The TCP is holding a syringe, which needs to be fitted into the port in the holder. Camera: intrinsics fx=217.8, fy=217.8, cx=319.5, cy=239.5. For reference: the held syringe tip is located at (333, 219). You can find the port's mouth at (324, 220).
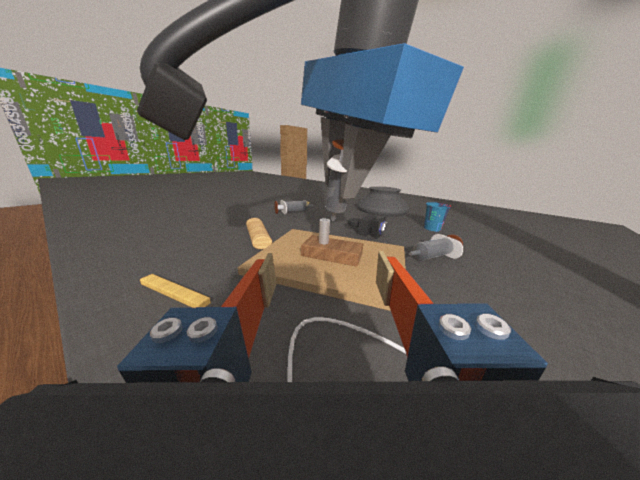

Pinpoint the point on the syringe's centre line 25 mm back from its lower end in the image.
(336, 200)

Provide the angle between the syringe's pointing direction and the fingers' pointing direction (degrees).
9 degrees

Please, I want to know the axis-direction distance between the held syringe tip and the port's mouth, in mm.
0.8 mm

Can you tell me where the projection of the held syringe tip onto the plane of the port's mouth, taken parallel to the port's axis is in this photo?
(332, 220)

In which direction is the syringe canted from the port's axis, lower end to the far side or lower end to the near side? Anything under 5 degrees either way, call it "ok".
Far side

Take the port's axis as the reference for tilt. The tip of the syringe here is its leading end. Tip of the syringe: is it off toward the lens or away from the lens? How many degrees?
Away from the lens, 18°

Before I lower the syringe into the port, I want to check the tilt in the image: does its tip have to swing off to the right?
Yes

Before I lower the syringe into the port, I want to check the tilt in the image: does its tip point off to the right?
No
